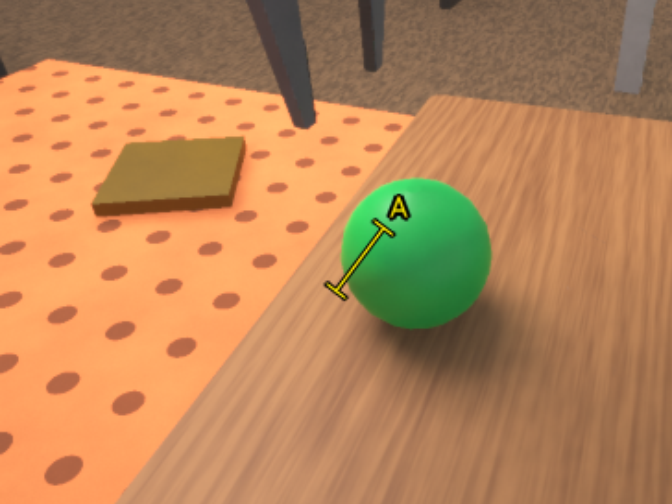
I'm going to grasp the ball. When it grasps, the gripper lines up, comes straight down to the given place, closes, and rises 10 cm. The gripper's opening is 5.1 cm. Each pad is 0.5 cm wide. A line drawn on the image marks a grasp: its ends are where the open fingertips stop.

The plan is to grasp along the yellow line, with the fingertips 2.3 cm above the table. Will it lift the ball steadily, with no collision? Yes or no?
No
